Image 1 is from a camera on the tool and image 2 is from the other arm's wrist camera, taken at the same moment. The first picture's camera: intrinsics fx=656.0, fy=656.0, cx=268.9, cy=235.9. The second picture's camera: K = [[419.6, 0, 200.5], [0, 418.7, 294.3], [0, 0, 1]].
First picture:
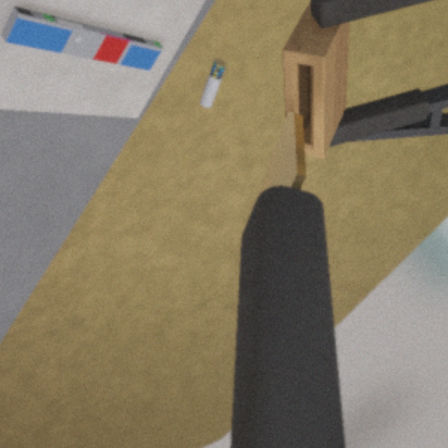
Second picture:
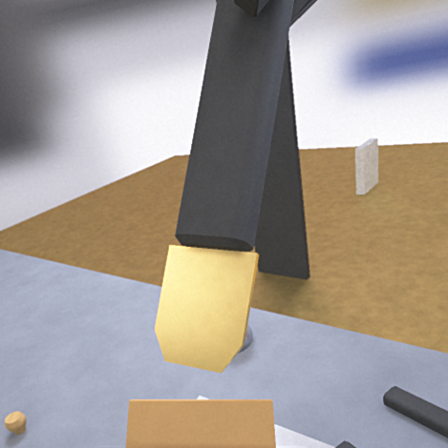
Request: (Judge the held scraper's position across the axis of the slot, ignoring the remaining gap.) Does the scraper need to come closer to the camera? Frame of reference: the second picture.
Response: Yes.
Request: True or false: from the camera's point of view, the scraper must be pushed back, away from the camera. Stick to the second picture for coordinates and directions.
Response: False
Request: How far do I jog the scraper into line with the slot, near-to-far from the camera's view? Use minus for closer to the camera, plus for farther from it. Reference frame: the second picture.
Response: -3.1 mm
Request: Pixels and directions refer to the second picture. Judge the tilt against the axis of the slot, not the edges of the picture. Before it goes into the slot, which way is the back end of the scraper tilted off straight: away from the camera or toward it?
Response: The back end is tilted 21° toward the camera.
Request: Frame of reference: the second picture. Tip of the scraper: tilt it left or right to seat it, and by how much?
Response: Right by 10°
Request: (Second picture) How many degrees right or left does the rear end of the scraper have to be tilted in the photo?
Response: 10° left.
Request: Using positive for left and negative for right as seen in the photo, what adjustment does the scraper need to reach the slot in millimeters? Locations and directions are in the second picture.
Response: -2.1 mm
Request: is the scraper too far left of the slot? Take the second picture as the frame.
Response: yes
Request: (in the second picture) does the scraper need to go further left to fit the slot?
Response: no
